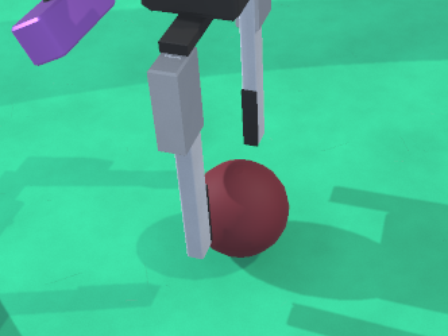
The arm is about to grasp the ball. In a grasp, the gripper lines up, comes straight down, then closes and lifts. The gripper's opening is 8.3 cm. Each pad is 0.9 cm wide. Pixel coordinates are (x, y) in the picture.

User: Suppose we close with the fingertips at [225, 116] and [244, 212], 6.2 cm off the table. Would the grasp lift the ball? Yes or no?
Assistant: No
